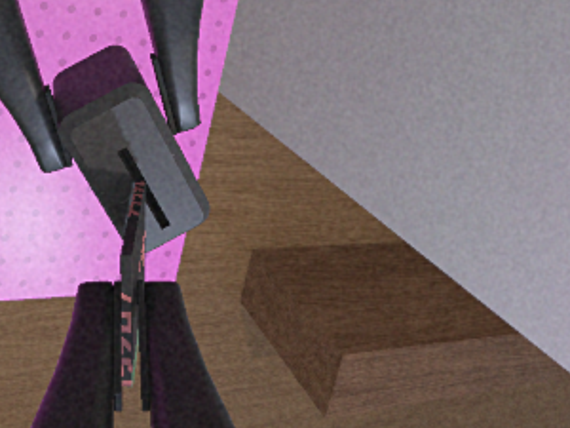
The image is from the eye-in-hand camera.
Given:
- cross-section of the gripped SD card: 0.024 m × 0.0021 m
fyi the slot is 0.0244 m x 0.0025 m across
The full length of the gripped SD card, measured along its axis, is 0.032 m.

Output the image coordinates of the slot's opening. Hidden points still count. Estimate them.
(144, 189)
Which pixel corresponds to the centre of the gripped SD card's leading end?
(140, 233)
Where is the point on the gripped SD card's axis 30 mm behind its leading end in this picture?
(127, 314)
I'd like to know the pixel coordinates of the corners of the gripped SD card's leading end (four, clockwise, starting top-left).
(135, 181), (145, 181), (145, 284), (136, 283)
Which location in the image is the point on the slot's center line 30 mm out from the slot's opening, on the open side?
(179, 285)
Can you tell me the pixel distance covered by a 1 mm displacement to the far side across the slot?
3.7
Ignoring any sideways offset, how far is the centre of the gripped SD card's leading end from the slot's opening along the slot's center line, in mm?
4.6 mm
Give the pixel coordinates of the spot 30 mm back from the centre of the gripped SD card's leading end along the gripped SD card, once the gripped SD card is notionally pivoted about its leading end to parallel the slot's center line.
(175, 343)
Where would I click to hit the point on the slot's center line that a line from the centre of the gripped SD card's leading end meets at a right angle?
(148, 201)
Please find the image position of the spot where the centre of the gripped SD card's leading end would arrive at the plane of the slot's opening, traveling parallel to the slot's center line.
(136, 219)
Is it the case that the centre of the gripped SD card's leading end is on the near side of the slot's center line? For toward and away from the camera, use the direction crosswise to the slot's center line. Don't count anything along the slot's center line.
no
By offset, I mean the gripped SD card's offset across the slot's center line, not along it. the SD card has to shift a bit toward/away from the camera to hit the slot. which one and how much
toward, 7.2 mm
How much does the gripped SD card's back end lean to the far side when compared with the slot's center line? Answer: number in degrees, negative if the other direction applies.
-16
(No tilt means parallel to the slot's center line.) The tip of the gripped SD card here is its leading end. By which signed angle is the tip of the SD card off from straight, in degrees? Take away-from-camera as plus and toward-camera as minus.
+16°
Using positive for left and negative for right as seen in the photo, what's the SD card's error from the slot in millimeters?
+4.0 mm
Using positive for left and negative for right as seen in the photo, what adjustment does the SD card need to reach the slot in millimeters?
-4.0 mm
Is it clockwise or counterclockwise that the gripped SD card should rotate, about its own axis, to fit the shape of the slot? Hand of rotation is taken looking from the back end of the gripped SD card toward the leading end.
counterclockwise
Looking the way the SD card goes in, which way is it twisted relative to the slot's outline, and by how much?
Clockwise, 26°
